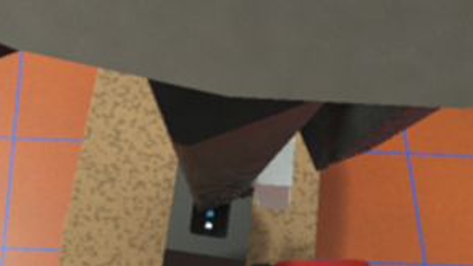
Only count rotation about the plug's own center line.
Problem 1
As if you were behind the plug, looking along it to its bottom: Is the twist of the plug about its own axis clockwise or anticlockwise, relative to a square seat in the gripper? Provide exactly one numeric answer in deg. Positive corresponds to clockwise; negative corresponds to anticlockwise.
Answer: 25.3
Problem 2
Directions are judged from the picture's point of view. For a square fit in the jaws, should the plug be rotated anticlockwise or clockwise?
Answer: Anticlockwise
